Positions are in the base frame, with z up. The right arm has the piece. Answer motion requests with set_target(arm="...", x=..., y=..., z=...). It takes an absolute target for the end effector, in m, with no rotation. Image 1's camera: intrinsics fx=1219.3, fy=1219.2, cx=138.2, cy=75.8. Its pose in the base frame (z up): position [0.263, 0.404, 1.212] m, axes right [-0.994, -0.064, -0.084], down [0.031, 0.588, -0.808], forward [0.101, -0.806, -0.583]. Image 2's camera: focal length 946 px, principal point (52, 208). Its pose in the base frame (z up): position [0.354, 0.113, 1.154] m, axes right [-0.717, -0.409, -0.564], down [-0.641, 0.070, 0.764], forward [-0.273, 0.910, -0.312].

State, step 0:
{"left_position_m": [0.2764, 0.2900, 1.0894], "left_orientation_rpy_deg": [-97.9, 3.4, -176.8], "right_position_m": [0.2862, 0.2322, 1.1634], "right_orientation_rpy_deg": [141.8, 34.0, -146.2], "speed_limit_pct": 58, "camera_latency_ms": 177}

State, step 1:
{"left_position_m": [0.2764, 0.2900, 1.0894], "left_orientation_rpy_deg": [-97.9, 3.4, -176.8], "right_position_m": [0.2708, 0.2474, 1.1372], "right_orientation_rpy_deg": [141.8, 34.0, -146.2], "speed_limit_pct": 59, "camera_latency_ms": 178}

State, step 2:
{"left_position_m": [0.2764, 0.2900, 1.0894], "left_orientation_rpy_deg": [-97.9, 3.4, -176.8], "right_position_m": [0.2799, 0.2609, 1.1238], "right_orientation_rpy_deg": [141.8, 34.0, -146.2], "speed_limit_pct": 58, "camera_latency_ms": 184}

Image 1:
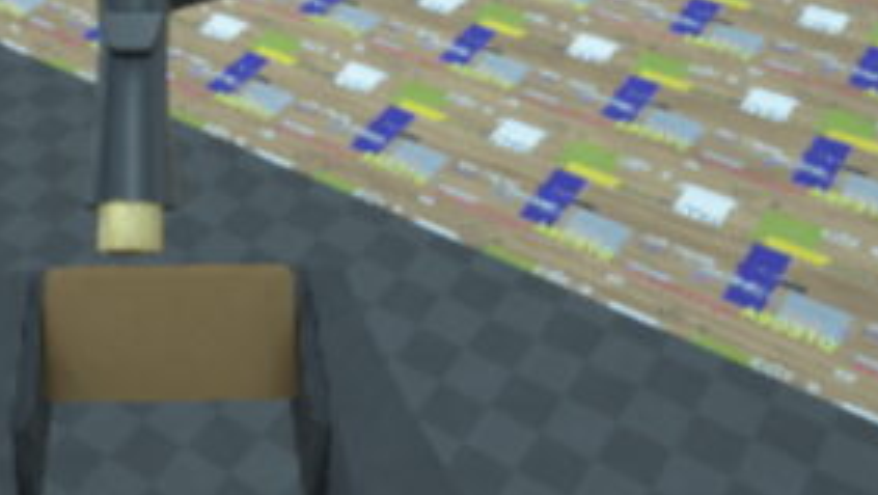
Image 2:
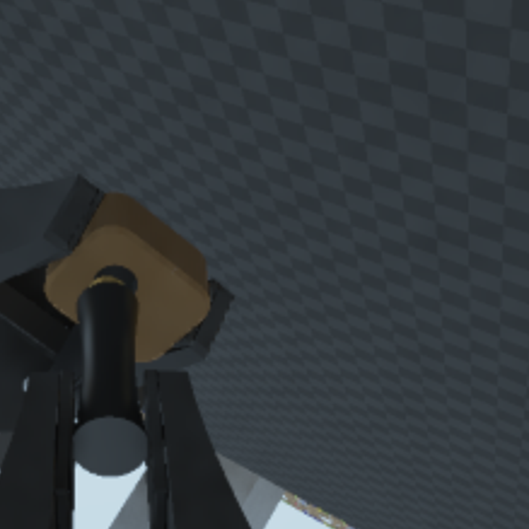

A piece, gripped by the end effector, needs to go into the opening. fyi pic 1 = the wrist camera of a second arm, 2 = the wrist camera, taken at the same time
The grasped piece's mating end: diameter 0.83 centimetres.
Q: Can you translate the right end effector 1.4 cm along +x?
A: set_target(arm="right", x=0.2939, y=0.2609, z=1.1238)
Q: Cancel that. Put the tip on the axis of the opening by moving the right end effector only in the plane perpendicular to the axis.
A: set_target(arm="right", x=0.2793, y=0.2598, z=1.1226)
